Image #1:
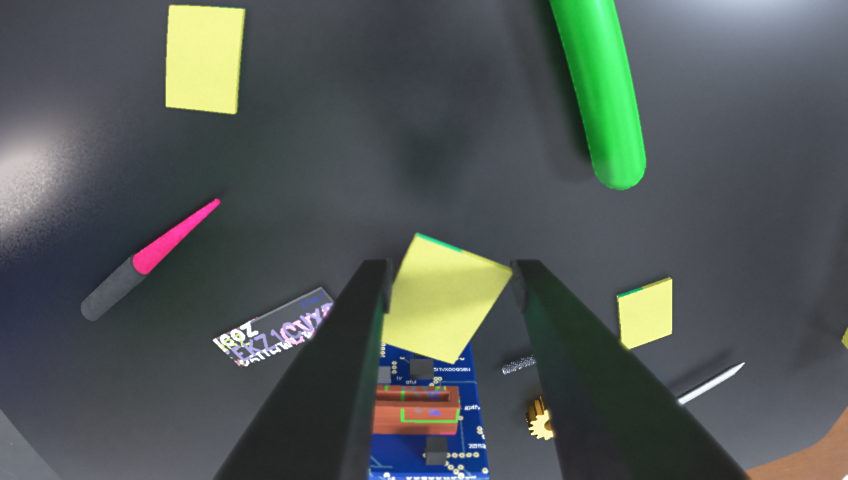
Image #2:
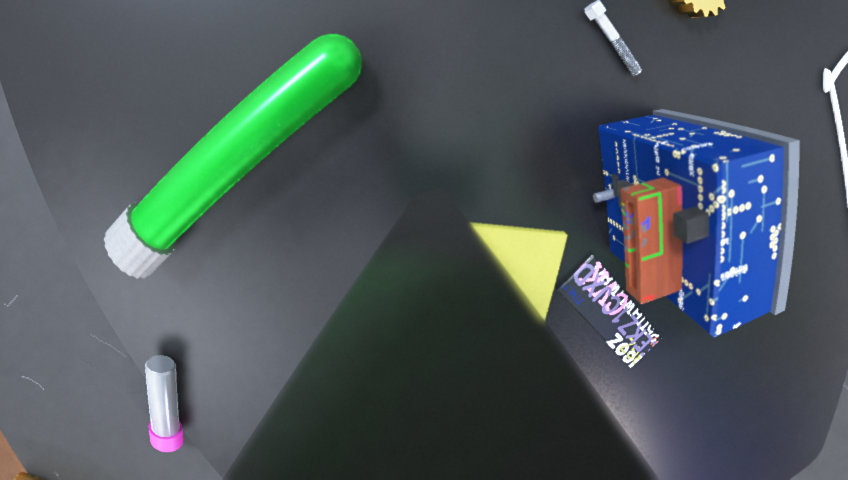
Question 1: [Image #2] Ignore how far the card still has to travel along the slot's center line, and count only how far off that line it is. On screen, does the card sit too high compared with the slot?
No
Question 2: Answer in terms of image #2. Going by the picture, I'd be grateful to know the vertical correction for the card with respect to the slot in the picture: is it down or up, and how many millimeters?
Up, 1.9 mm
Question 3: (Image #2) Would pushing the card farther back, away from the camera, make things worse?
No
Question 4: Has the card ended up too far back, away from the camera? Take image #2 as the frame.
No
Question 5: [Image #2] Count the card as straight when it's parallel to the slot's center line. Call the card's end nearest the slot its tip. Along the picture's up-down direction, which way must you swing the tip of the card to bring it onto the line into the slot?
Upward
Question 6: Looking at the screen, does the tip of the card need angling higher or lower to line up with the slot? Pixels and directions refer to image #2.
Higher
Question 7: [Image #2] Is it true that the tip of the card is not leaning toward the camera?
Yes
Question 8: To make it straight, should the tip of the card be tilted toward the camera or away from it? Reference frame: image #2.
The tip should be tilted 10° toward the camera.
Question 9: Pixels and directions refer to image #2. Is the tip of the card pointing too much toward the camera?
No
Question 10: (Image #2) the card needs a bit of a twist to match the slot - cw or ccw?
ccw
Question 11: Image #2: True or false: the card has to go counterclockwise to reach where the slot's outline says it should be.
True.
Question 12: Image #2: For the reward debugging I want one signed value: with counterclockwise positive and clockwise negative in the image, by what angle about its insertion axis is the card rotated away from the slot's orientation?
-2°
